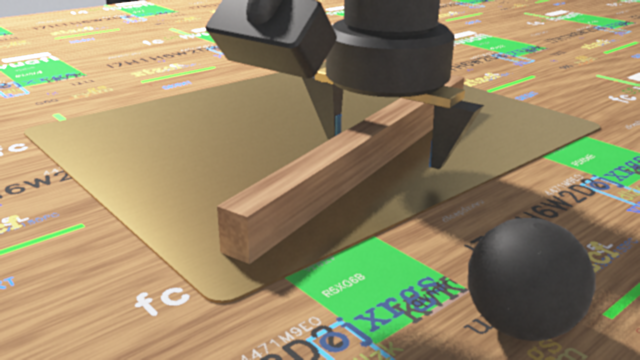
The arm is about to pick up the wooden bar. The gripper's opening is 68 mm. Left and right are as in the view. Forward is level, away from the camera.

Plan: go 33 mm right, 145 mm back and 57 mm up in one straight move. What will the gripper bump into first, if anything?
The wooden bar
